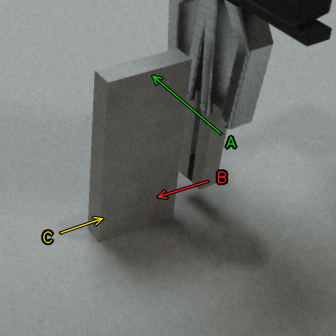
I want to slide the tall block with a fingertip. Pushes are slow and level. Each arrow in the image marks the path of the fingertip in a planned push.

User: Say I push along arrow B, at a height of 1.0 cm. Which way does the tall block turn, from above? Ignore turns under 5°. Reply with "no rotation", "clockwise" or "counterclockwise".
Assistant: no rotation

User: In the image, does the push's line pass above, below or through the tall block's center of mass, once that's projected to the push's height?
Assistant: Through it

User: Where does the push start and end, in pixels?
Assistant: From (208, 181) to (158, 196)
